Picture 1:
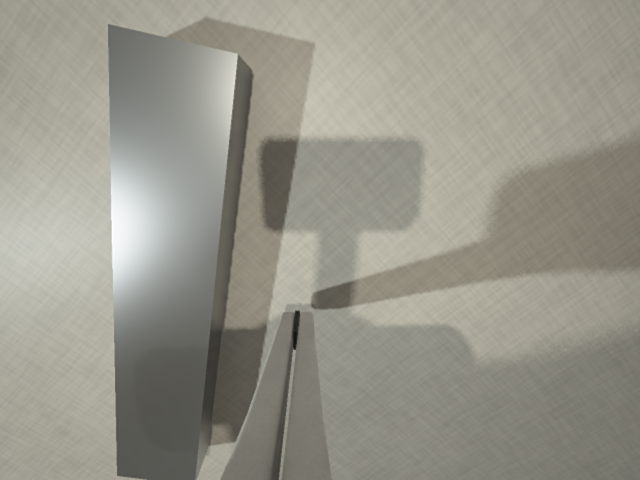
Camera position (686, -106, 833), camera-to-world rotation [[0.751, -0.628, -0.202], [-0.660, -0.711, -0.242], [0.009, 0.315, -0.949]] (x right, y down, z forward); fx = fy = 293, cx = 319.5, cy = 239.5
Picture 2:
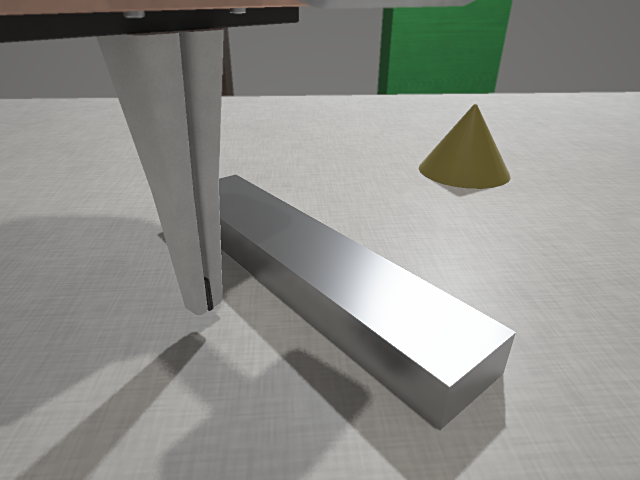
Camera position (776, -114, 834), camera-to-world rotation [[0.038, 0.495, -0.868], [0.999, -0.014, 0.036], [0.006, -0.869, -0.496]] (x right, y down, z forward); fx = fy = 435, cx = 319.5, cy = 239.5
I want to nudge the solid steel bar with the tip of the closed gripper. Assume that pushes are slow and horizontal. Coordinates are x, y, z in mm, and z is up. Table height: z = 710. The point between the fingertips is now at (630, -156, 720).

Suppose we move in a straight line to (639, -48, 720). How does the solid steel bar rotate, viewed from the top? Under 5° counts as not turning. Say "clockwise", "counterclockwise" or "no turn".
counterclockwise
